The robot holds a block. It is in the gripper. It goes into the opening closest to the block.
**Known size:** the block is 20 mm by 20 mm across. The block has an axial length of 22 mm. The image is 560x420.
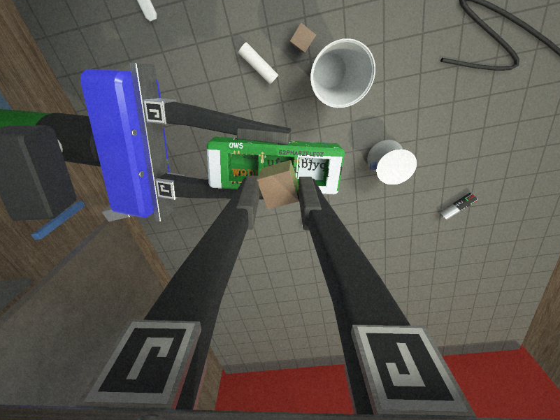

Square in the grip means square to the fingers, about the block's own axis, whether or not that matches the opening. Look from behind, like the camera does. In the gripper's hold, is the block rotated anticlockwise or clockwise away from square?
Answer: It's rotated anticlockwise by 18 degrees.
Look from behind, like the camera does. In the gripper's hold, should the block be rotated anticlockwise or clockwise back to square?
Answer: It should be rotated clockwise by 18 degrees.
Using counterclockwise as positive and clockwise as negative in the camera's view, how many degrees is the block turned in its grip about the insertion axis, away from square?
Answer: +18°
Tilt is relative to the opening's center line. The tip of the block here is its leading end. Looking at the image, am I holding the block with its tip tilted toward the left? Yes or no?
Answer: No
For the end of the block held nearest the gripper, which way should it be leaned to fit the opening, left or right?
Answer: right
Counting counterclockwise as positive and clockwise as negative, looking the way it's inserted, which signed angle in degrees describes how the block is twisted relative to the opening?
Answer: 21°
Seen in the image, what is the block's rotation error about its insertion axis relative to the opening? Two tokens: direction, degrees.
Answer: anticlockwise 21
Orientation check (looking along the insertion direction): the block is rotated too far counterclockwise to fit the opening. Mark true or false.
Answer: True
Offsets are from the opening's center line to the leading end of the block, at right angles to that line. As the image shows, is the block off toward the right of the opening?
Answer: Yes
